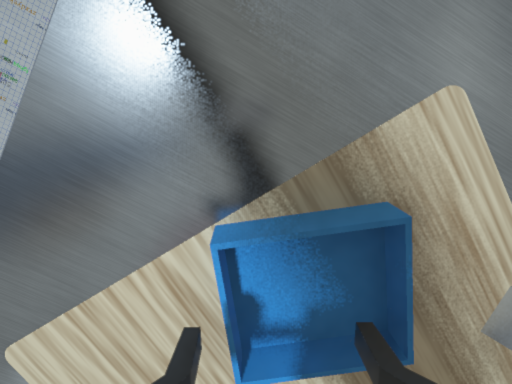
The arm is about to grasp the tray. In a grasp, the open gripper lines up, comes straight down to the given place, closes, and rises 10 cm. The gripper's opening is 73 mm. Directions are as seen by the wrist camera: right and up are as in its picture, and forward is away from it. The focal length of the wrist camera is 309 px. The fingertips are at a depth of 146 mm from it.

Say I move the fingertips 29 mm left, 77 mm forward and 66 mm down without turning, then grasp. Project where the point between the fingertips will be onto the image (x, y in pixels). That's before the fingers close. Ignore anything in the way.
[230, 376]

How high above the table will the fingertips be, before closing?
21 mm

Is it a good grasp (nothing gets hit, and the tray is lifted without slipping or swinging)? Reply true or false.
false

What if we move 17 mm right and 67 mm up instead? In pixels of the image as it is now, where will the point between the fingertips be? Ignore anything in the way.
[313, 194]
